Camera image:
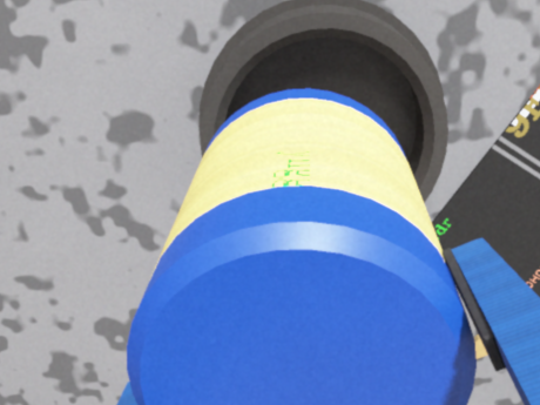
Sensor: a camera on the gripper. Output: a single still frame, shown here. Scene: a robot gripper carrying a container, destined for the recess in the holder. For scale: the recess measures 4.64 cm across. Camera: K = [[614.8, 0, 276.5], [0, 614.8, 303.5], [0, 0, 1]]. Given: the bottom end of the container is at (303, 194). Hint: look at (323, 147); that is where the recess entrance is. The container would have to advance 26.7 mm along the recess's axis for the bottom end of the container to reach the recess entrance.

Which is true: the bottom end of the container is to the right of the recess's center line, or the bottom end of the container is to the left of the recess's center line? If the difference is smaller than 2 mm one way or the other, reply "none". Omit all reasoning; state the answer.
Left

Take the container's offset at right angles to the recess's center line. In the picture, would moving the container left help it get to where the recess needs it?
No
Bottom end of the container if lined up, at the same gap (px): (329, 191)
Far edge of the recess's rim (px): (330, 238)
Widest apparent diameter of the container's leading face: 189 px
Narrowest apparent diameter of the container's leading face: 177 px
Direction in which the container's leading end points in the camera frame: [0.04, -0.54, 0.84]
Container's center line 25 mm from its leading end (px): (301, 255)
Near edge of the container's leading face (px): (293, 98)
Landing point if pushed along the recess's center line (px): (301, 149)
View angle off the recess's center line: 18°
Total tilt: 1°
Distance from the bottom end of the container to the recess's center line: 0.0050 m
